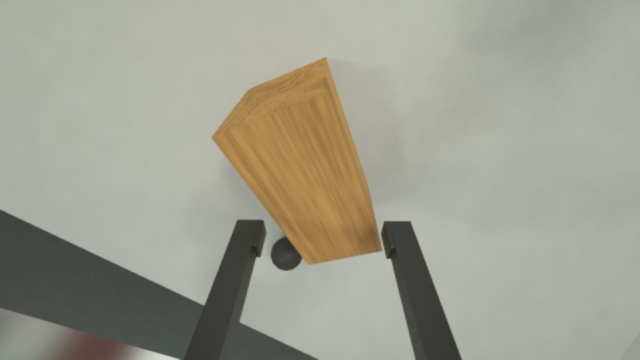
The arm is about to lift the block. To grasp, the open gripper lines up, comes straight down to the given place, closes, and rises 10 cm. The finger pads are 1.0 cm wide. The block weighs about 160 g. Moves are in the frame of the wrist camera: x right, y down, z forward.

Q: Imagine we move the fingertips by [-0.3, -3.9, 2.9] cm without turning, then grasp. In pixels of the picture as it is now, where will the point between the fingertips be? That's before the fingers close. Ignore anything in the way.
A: [317, 155]

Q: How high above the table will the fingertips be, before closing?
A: 1.4 cm

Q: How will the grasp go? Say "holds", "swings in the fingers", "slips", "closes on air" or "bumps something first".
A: holds
